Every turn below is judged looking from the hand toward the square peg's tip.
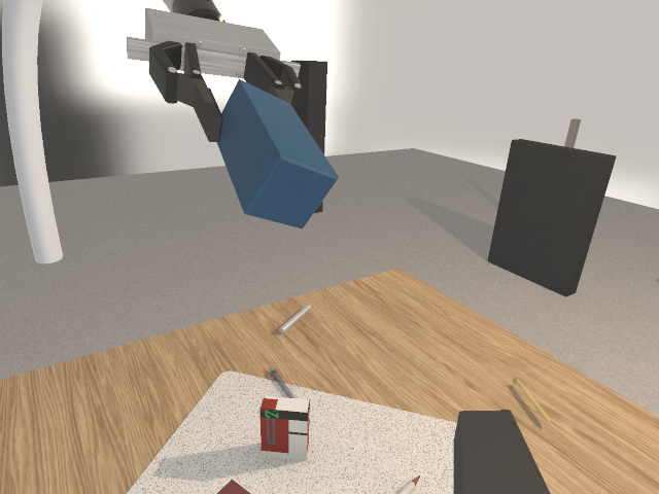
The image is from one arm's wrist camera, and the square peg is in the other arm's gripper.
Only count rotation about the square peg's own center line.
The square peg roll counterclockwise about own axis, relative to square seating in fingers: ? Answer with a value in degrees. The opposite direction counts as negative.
18

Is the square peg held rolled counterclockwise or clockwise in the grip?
Counterclockwise
